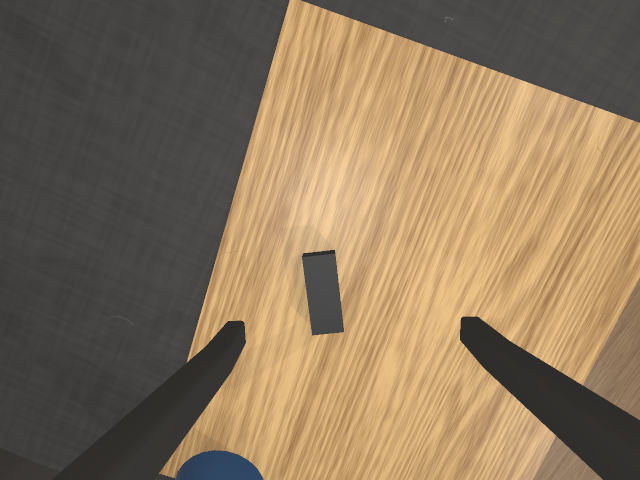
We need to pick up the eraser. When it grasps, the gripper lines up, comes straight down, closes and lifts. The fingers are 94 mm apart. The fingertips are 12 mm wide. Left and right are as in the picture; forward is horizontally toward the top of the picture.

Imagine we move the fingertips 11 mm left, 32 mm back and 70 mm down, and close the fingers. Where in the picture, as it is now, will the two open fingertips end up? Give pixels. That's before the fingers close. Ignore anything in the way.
(255, 331) and (398, 328)

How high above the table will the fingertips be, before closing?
7 mm

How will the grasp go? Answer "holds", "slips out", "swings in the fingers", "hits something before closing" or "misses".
holds

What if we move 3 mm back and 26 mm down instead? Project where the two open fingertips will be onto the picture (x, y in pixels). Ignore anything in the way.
(257, 315) and (439, 312)

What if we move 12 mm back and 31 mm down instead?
(259, 328) and (435, 324)
